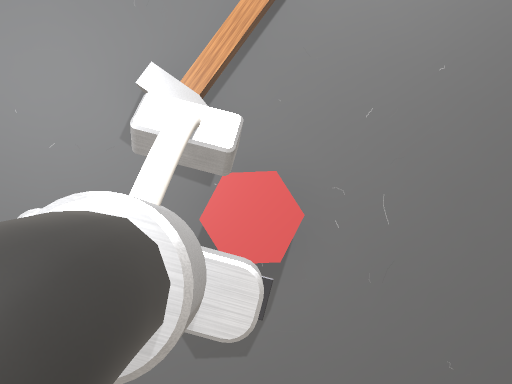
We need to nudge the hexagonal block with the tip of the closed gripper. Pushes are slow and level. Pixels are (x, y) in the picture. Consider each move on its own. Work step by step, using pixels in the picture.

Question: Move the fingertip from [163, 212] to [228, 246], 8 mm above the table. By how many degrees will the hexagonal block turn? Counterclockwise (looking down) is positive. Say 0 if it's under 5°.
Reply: Center of mass: [252, 218]
Looking along the push, its line passes 31 mm right of the center of mass.
Pushing on the right turns it counterclockwise.
Answer: 20

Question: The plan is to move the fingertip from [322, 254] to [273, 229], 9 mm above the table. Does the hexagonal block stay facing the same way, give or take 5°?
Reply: Center of mass: [252, 218]
The line of the push goes through the center of mass.
That leaves almost no lever to turn it.
Answer: Yes.

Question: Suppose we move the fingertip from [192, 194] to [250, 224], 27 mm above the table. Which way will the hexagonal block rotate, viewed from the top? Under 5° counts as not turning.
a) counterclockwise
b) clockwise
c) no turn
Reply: Center of mass: [252, 218]
Looking along the push, its line passes 6 mm right of the center of mass.
Pushing on the right turns it counterclockwise.
Answer: a

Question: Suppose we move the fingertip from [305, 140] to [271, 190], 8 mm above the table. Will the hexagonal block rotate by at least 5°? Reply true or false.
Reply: Center of mass: [252, 218]
The line of the push goes through the center of mass.
That leaves almost no lever to turn it.
Answer: false

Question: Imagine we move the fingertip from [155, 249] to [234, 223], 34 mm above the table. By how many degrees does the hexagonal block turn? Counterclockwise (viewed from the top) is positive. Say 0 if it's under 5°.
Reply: Center of mass: [252, 218]
The line of the push goes through the center of mass.
That leaves almost no lever to turn it.
Answer: 0
